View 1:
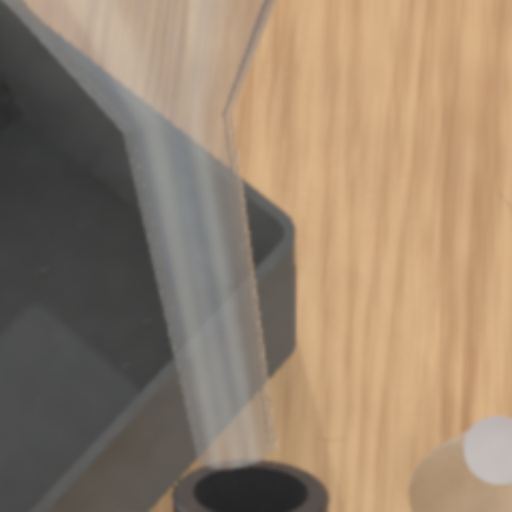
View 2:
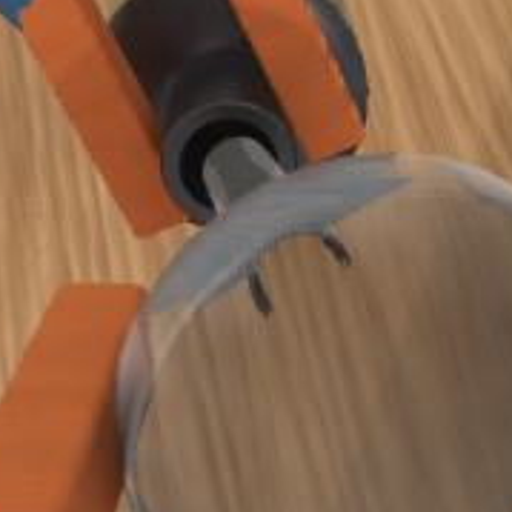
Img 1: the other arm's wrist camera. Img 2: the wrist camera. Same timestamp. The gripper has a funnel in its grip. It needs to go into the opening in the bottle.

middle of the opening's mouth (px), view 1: (250, 491)
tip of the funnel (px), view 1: (237, 452)
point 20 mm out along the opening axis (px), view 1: (253, 339)
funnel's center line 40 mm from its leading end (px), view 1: (176, 115)
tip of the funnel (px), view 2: (237, 170)
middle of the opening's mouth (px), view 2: (229, 166)
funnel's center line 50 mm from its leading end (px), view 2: (323, 316)
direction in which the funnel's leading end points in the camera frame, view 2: [-0.25, -0.32, 0.91]
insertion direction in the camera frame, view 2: [-0.07, -0.35, 0.93]
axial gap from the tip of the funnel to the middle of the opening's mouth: 5.7 mm
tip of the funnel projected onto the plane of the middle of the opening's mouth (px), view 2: (237, 156)
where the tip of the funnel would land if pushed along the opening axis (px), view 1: (236, 494)

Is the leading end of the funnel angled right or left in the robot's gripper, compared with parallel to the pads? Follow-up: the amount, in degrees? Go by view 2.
left, 17°

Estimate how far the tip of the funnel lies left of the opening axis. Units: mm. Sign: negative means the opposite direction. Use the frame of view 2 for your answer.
-1.2

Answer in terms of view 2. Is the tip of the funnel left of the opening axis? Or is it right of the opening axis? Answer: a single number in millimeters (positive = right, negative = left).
1.2

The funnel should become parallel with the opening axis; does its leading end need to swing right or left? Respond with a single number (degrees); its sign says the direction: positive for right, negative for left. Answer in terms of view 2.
10

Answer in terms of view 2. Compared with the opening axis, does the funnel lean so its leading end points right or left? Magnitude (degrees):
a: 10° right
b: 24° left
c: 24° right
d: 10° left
d

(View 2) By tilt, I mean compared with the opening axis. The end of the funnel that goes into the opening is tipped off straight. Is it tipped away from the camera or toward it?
away

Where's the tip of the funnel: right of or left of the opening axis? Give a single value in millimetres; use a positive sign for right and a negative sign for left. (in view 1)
-1.7

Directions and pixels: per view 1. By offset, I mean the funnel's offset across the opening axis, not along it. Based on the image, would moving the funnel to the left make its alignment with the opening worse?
Yes
